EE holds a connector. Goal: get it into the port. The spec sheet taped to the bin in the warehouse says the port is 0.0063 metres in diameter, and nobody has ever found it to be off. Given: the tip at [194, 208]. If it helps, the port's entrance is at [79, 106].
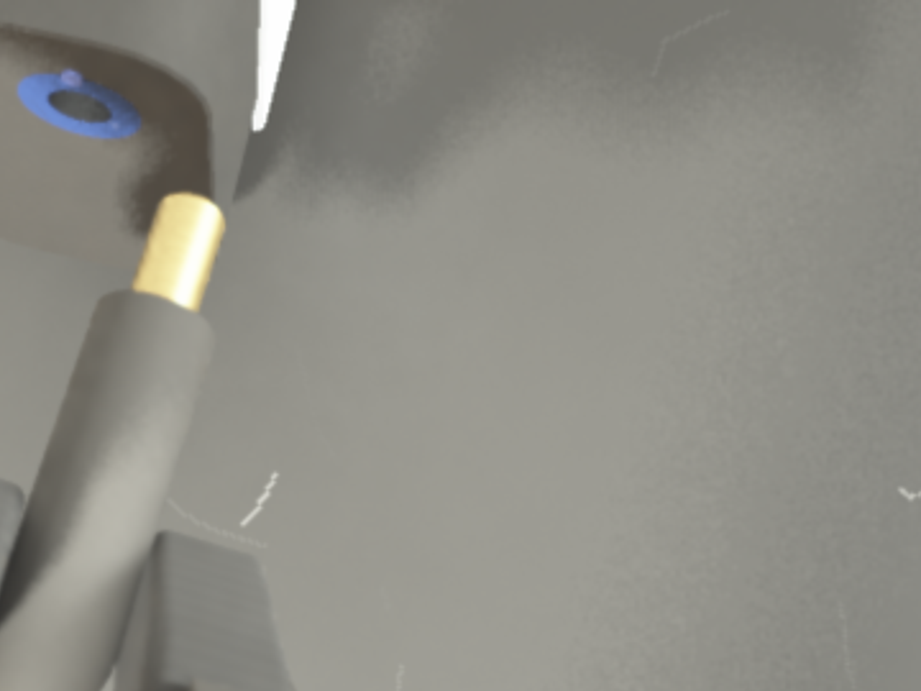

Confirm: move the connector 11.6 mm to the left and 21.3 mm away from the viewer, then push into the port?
Not yet. Swing the connector's back end 4° to the right and 12° away from the viewer, pivoting on its tip. Then make that move, and push it straight in.
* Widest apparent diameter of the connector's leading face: 48 px
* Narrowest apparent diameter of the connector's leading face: 28 px
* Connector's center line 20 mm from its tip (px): [121, 428]
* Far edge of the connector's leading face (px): [189, 221]
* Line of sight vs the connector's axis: 57°
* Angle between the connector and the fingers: 54°
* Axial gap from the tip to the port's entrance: 14.7 mm
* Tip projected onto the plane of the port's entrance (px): [237, 36]
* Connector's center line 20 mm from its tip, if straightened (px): [132, 450]
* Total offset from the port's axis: 24.3 mm
